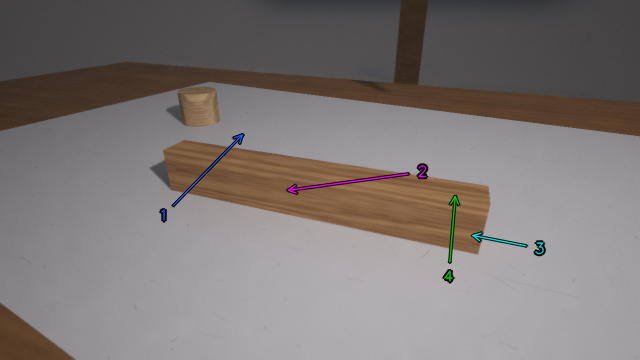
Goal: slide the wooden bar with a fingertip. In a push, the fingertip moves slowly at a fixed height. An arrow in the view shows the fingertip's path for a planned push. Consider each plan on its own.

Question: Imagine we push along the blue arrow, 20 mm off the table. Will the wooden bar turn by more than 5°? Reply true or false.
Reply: true

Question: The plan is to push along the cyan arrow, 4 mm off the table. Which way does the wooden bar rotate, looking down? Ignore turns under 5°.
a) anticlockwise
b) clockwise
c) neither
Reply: c
